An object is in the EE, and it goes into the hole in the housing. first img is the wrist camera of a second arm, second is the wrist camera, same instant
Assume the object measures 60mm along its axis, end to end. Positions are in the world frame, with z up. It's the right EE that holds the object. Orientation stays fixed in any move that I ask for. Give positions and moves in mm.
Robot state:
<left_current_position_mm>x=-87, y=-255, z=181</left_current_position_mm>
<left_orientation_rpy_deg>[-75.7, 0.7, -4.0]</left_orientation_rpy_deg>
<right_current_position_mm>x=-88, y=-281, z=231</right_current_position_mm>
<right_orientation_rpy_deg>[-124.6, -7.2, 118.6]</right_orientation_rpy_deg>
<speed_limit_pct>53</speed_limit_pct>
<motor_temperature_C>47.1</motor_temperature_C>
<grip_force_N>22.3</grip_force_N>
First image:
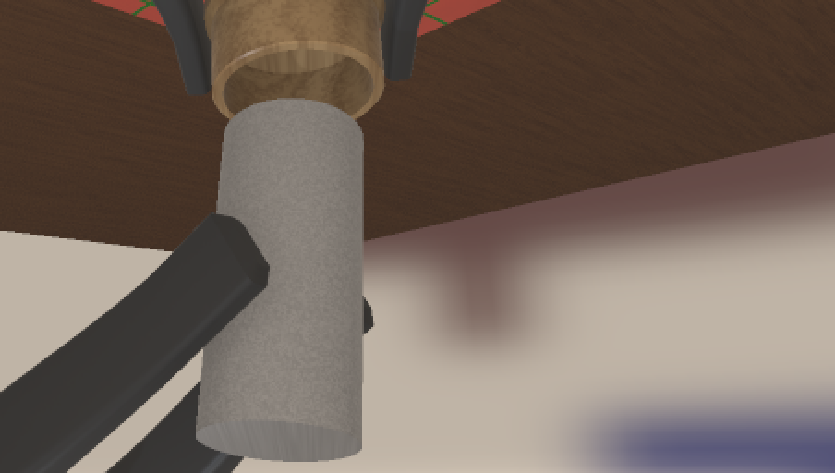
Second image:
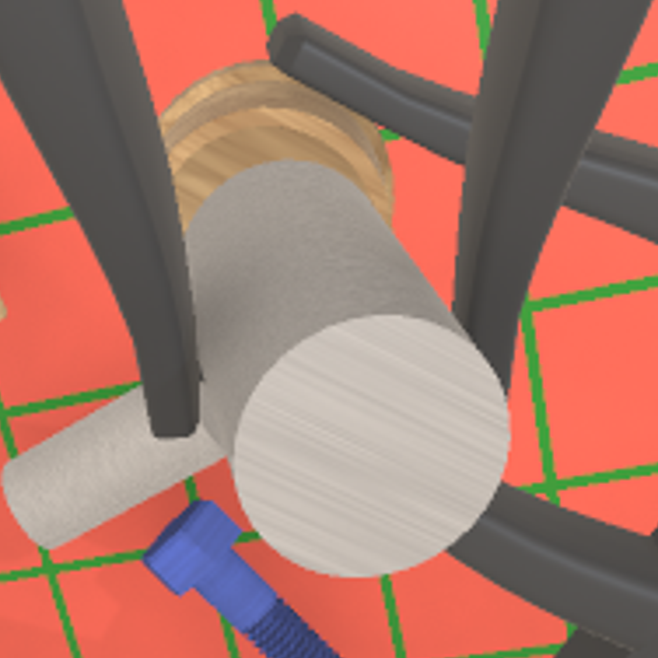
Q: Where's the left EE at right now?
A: x=-87, y=-255, z=181

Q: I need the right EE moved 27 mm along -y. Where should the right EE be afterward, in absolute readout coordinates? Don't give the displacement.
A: x=-88, y=-308, z=231
